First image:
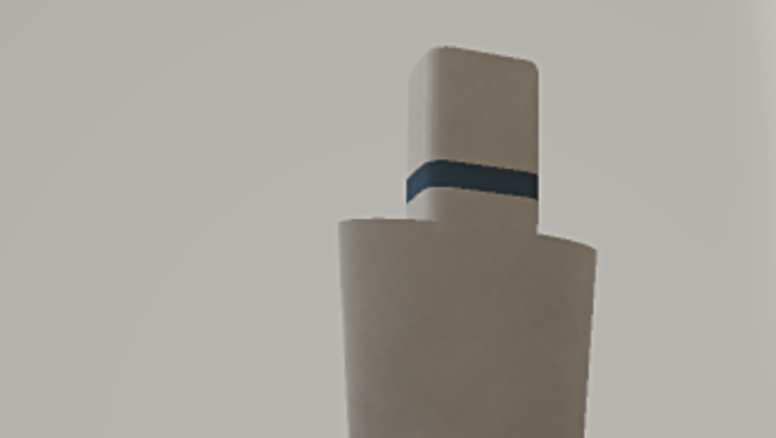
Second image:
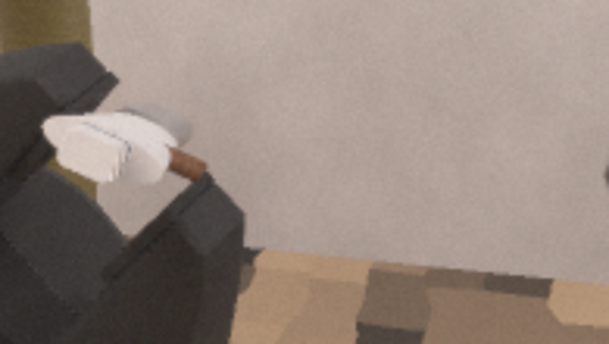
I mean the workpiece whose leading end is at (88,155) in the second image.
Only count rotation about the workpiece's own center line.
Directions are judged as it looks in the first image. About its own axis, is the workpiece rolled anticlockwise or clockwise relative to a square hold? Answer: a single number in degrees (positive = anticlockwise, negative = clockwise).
-23
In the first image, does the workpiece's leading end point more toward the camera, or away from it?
away
